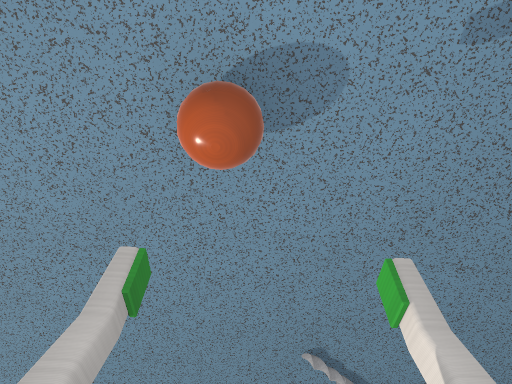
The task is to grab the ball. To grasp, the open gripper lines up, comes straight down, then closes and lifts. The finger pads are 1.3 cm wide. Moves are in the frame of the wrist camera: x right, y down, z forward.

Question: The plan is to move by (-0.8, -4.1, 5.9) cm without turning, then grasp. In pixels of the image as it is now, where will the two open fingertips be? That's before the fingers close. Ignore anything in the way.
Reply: (169, 159) and (323, 166)

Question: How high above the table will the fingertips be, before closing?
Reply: 3.7 cm

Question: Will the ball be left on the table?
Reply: Yes
